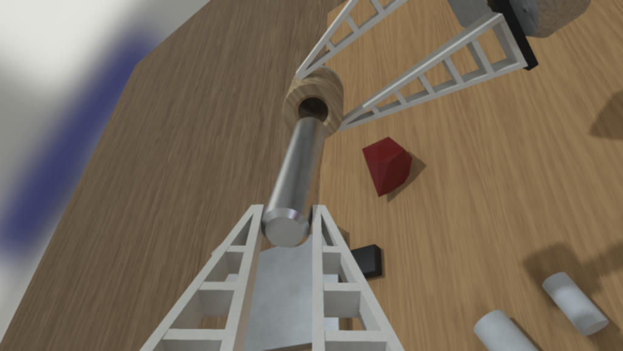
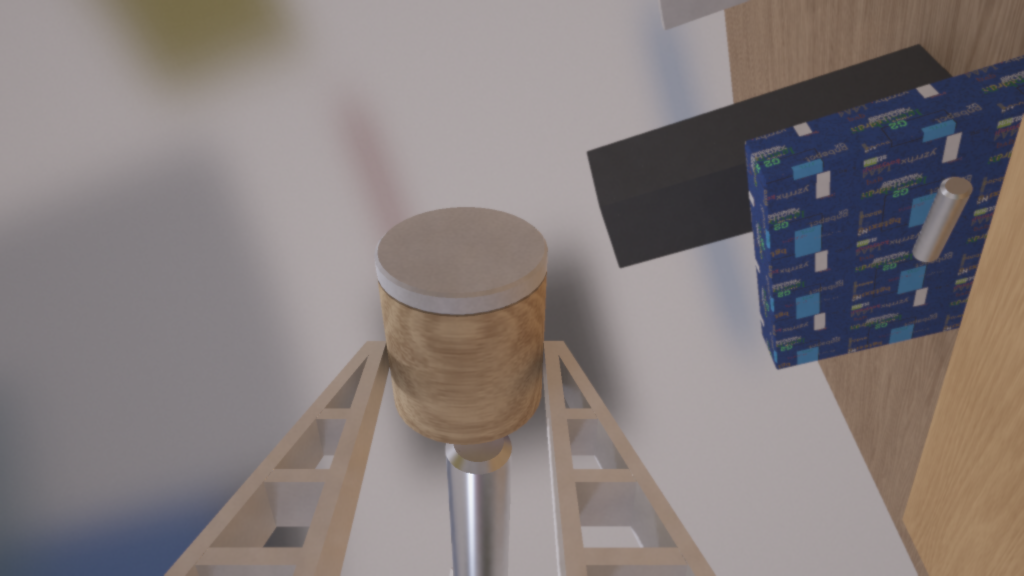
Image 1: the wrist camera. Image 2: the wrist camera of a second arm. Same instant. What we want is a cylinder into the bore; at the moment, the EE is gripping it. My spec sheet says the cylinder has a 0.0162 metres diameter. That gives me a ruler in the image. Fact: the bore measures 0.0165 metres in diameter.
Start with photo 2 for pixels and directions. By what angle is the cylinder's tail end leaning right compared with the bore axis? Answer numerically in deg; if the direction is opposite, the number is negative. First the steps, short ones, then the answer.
Tip at (478, 441)
50 mm back along its center line: (480, 557)
If it were straight, that would be at (482, 561)
The difference has a component of 2.4 px left
At about 3.48 px/mm, that's 2.4 / 3.48 = 0.7 mm
Its tail end leans asin(0.7 / 50) = 1° that way, so its tip points right
=> -1
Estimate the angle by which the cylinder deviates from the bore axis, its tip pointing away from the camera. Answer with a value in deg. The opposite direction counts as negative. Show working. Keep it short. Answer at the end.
Tip at (478, 441)
50 mm back along its center line: (480, 557)
If it were straight, that would be at (482, 561)
The difference has a component of 3.9 px away from the camera
At about 3.18 px/mm, that's 3.9 / 3.18 = 1.2 mm
Its tail end leans asin(1.2 / 50) = 1° that way, so its tip points toward the camera
=> -1
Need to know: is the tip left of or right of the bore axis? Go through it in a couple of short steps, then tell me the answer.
Tip at (478, 441), bore at (468, 389)
Gap along the axis ≈ 18.5 mm
Pushed straight in, it lands at (476, 385)
Its miss has a component of 8.5 px right
Scale that way ≈ 4.46 px/mm
Offset = 8.5 / 4.46 = 1.9 mm
=> right
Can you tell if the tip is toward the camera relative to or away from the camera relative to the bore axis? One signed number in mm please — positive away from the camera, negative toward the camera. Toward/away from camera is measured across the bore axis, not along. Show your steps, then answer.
Photo 2: tip at (478, 441), bore at (468, 389)
Photo 1: tip at (310, 130), bore at (312, 113)
Let g be the gap along the axis, d the offset away from photo 2's camera, and s the offset to the right in photo 2
s ≈ 1.9 mm
In photo 2 it looks 12.6 mm out along the axis: 0.72 g - 0.69 d + 0.01 s = 12.6
In photo 1 it looks 8.7 mm out along the axis: 0.36 g + 0.64 d + 0.68 s = 8.7
Solving: g = 18.6 mm, d = 1.1 mm
=> 1.1
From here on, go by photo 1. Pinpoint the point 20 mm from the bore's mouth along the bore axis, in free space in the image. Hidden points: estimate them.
(309, 127)
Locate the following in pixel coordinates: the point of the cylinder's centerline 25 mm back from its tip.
(304, 153)
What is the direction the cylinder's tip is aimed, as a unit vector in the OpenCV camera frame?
[0.11, -0.50, 0.86]
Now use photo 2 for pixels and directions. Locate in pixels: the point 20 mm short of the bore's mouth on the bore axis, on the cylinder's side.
(471, 450)
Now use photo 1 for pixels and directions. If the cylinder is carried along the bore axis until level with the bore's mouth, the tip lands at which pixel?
(312, 117)
